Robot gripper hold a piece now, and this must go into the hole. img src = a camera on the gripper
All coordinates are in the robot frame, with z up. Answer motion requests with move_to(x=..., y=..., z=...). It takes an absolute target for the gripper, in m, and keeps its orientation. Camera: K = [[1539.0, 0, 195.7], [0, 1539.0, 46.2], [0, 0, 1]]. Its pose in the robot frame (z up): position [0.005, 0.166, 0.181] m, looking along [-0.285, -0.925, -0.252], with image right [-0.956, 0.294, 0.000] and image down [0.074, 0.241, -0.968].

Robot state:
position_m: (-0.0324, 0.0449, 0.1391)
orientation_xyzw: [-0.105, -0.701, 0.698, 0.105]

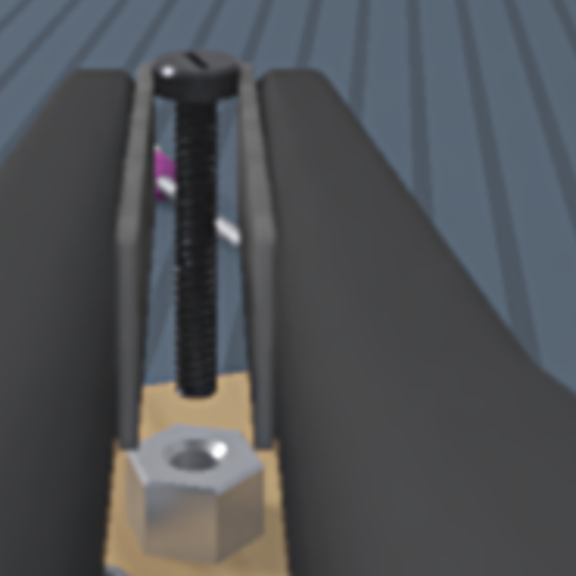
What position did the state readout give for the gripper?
(-0.0324, 0.0449, 0.1391)

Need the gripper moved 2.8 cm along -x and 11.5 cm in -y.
move_to(x=-0.0604, y=-0.0701, z=0.1391)
